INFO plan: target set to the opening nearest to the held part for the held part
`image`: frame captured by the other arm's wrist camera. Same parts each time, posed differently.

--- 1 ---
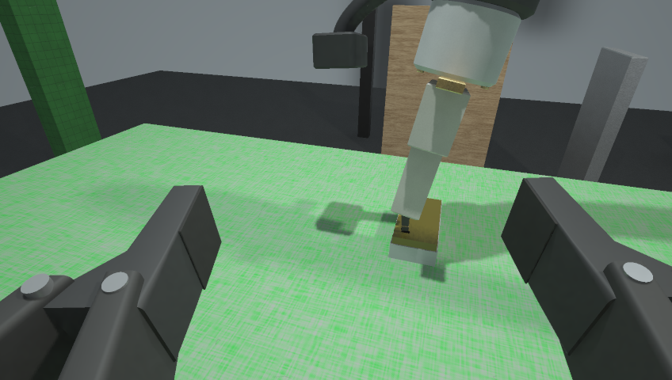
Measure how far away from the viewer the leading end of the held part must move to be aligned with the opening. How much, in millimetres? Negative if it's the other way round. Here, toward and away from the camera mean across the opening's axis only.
1.3
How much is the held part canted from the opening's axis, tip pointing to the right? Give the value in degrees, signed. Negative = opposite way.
3
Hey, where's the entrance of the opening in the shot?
(405, 231)
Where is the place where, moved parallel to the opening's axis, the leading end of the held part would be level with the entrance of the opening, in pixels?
(404, 232)

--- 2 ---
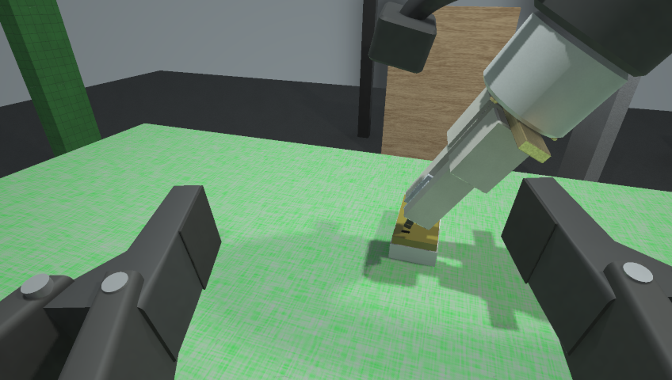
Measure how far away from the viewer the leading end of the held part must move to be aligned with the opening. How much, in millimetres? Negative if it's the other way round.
1.1
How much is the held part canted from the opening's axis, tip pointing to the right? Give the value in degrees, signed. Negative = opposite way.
-15
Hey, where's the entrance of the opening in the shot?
(405, 231)
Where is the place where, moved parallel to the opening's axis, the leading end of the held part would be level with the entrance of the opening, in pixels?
(406, 232)

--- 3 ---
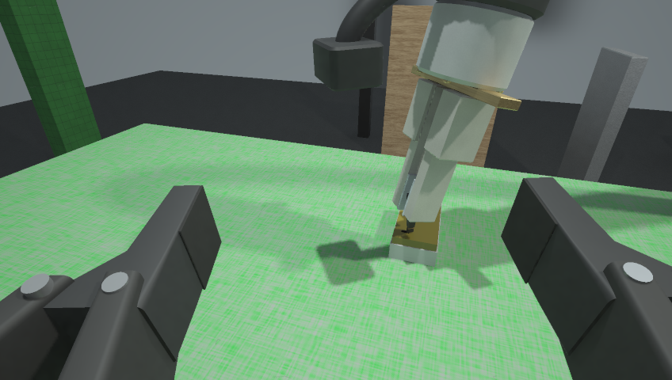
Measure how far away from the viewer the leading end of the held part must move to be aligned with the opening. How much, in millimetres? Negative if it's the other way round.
0.2
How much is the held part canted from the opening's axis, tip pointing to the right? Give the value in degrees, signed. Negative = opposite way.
1
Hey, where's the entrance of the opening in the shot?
(405, 231)
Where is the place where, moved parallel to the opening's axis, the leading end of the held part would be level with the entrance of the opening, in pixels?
(409, 232)

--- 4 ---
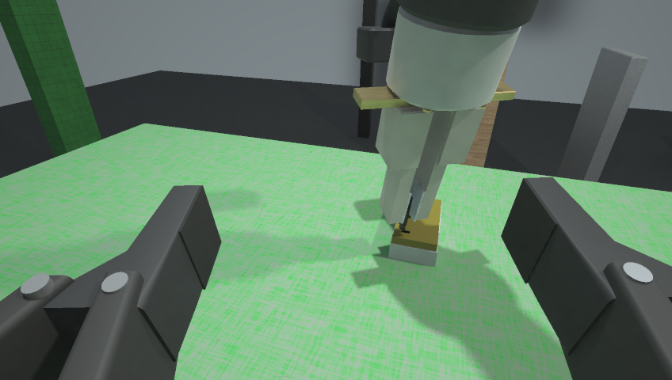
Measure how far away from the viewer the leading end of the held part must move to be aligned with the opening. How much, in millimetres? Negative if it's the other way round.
-0.1
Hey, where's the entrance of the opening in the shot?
(405, 231)
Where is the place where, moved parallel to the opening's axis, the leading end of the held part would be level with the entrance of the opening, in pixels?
(401, 230)
